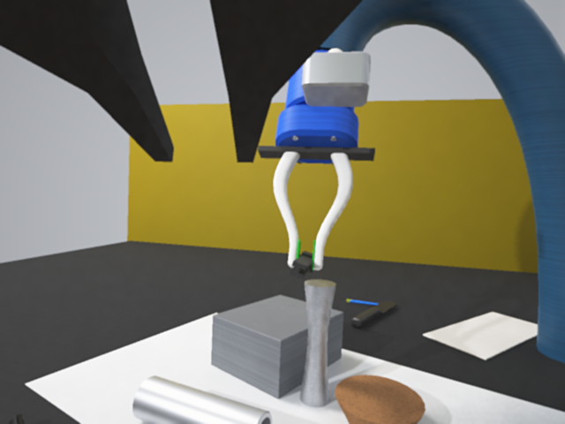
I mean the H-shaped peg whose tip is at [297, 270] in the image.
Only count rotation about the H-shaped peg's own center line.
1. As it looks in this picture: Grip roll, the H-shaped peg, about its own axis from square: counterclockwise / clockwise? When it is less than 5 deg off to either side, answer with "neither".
clockwise
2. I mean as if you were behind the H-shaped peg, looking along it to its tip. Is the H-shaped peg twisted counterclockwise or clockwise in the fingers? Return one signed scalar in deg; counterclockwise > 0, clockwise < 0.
16
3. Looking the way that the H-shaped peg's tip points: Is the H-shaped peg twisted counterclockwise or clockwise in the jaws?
counterclockwise
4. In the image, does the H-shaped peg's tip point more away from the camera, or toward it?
toward
